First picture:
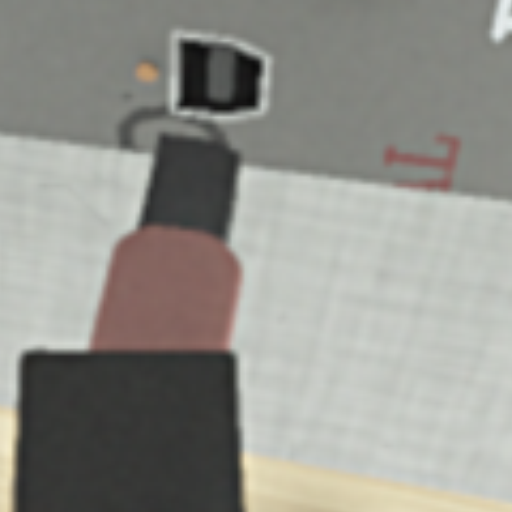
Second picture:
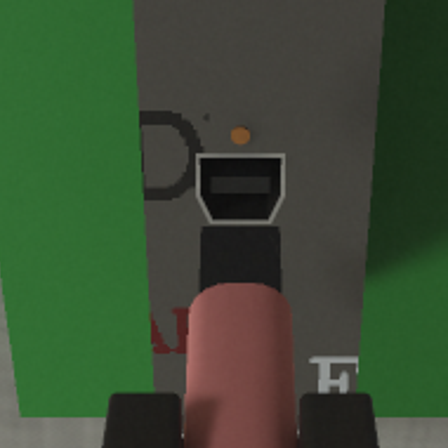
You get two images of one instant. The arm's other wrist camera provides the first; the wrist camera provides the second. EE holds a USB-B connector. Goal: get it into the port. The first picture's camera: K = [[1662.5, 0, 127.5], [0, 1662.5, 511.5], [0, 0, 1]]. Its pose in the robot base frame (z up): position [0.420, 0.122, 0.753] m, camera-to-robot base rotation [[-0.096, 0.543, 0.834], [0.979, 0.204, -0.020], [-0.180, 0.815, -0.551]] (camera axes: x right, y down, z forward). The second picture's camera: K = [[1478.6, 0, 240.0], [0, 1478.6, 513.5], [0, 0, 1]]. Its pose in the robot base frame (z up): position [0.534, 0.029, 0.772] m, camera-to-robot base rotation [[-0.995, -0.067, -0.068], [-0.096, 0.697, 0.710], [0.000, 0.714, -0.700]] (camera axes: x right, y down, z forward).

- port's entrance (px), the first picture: (219, 79)
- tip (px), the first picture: (199, 169)
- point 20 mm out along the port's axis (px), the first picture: (185, 234)
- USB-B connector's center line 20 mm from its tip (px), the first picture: (161, 339)
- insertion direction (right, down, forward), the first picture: [0.18, -0.81, 0.55]
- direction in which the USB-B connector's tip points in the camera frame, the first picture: [0.18, -0.81, 0.55]
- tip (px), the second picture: (240, 253)
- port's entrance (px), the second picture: (240, 189)
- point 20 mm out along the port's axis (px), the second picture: (240, 301)
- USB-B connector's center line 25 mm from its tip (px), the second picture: (240, 414)
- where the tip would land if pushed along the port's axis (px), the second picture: (240, 189)
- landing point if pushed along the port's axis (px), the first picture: (219, 79)
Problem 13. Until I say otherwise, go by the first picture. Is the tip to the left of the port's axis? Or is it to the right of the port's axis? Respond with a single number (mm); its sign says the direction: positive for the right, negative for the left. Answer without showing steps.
0.0
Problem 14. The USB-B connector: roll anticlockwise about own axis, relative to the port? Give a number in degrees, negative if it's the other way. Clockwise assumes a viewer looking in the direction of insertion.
0
